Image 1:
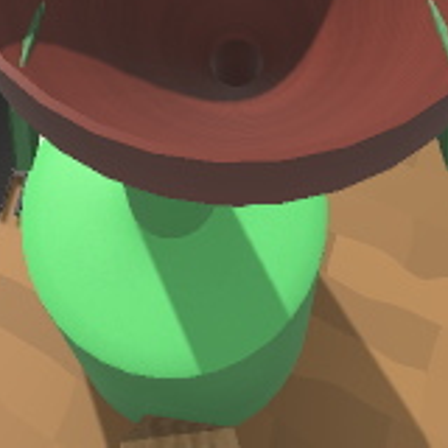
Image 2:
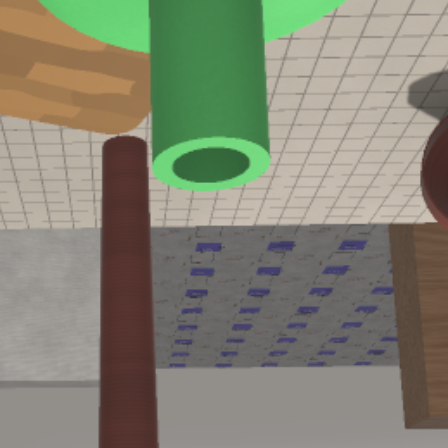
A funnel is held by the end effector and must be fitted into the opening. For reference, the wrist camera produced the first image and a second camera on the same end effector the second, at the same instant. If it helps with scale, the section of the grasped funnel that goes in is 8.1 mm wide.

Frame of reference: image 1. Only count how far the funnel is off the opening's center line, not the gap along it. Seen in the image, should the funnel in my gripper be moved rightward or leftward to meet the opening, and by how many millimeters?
Leftward, 12.0 mm

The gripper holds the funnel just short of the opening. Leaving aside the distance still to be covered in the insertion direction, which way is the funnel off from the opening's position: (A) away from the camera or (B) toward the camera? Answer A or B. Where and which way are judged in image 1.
B

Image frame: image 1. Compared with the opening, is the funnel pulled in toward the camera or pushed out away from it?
Pulled in

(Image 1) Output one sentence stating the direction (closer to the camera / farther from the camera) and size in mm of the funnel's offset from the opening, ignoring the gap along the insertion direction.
The funnel is 12.7 mm closer to the camera.
